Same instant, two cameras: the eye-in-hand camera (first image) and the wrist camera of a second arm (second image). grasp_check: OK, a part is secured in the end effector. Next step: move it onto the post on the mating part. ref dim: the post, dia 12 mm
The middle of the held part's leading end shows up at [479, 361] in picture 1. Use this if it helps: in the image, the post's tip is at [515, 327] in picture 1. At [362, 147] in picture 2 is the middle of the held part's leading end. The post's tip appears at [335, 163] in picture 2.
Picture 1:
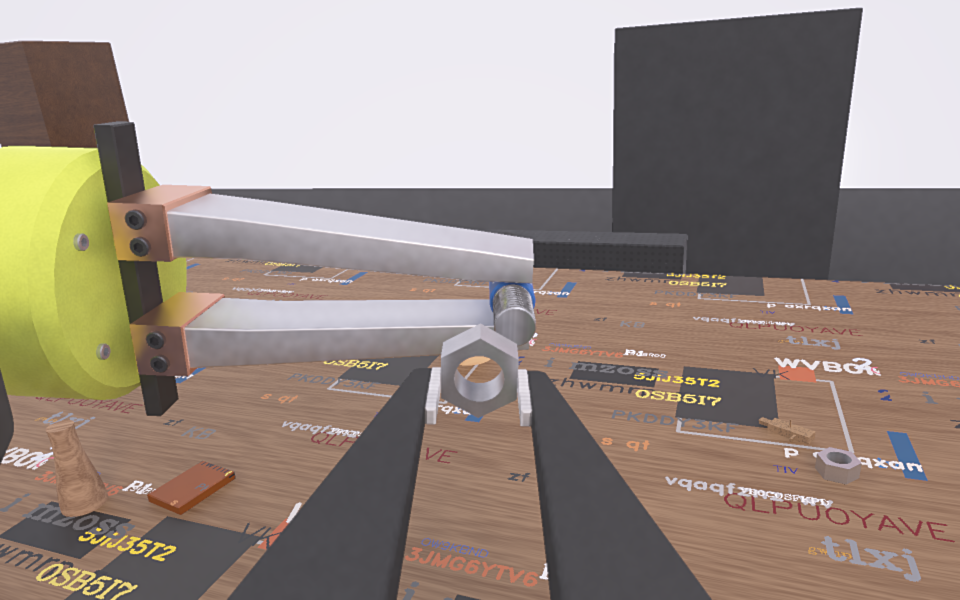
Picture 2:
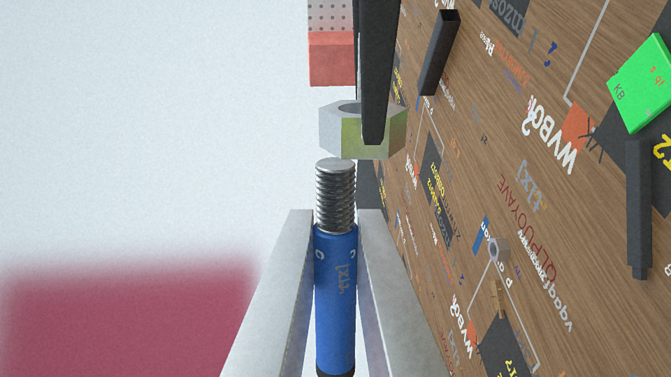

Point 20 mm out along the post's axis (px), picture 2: [335, 92]
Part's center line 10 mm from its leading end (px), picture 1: [479, 378]
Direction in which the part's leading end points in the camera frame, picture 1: [0.01, -0.36, 0.93]
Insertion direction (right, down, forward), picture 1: [0.01, -0.36, 0.93]
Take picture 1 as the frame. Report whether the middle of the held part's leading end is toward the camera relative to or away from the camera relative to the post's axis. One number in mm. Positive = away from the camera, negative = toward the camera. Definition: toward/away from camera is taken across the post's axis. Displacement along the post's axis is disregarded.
6
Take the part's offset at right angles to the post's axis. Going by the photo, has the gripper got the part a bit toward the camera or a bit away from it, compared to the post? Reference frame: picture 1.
A bit away from the camera, 6 mm.
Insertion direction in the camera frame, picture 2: [0.00, 0.91, 0.40]
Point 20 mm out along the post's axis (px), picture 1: [518, 358]
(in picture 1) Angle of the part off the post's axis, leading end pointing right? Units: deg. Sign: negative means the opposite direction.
0
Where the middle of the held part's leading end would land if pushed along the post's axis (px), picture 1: [479, 349]
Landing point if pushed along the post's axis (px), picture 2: [361, 175]
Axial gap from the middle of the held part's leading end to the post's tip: 8 mm
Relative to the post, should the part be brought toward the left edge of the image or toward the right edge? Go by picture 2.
It should be brought toward the left edge.
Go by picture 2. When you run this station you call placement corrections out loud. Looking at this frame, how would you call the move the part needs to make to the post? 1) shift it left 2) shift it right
1
